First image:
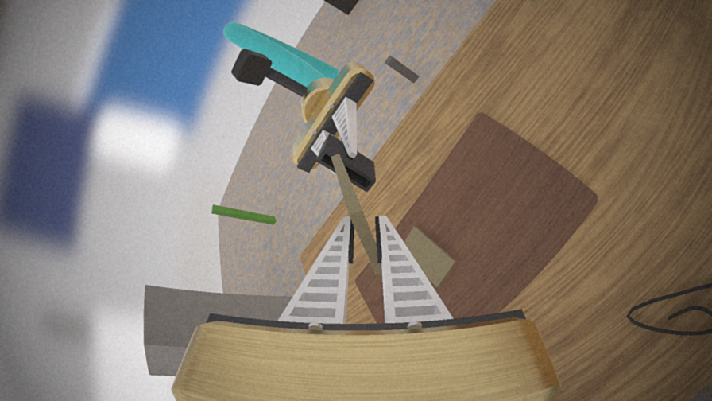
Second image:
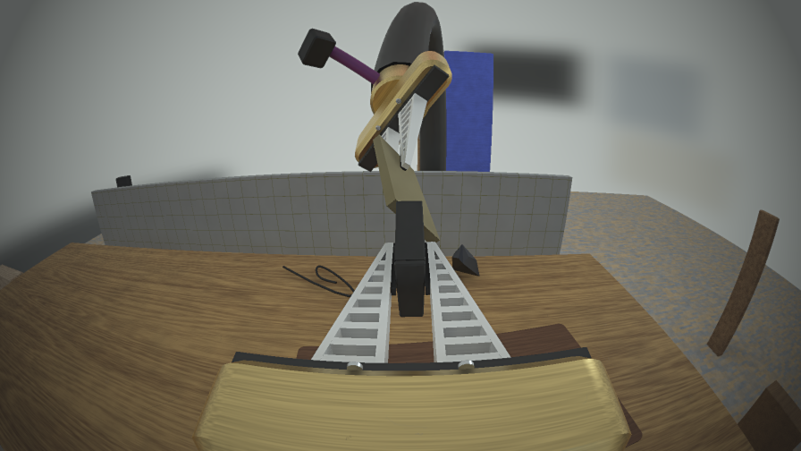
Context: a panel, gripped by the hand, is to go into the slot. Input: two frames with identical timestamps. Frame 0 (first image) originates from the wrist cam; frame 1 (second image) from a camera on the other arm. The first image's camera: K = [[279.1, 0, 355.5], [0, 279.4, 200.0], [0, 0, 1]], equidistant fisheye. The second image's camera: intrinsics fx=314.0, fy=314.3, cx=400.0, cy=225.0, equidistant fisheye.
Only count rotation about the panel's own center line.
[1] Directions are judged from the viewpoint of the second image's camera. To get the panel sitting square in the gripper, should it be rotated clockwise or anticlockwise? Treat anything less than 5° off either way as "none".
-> Anticlockwise
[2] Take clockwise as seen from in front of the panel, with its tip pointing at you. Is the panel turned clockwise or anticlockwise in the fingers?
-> Clockwise
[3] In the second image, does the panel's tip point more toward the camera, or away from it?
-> Toward
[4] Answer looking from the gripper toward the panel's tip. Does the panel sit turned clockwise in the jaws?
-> No
